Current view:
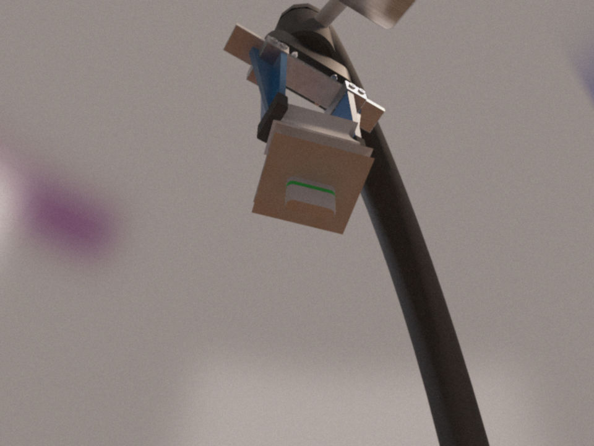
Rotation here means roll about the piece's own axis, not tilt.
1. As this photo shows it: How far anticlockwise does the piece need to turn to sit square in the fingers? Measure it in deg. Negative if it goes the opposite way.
-15
